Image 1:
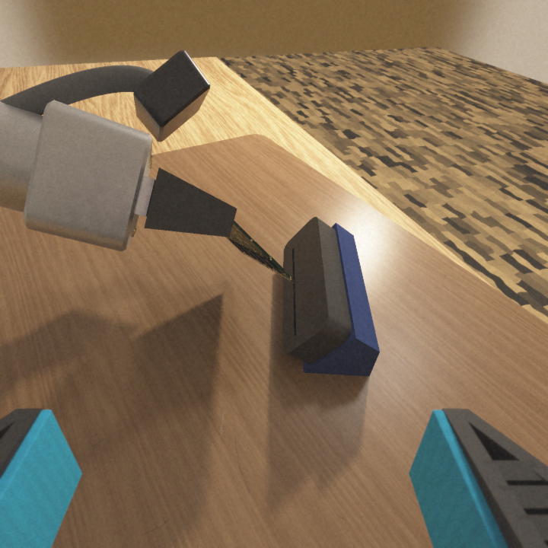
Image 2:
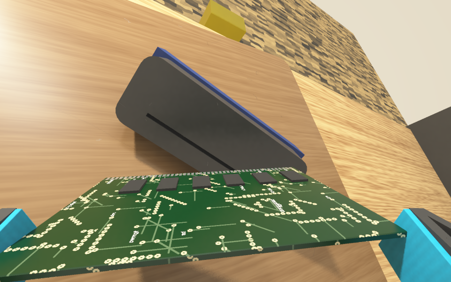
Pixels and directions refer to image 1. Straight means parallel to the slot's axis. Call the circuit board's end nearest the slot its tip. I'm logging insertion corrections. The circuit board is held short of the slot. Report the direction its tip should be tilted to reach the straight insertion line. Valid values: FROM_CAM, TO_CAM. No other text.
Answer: TO_CAM
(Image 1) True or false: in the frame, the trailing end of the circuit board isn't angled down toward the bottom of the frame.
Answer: True
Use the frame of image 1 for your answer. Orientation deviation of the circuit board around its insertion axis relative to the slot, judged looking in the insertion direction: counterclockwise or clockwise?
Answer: counterclockwise
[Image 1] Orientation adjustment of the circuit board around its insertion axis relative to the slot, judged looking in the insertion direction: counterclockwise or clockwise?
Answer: clockwise
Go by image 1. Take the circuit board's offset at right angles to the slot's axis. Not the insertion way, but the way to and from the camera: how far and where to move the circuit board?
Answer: 3.8 mm closer to the camera
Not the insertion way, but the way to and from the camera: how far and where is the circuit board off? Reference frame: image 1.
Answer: 3.8 mm too far from the camera
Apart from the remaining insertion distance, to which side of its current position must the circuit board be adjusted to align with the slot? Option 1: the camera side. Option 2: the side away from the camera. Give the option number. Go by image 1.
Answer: 1
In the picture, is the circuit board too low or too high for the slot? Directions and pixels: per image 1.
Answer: It's too high in the picture.
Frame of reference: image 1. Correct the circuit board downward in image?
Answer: Yes
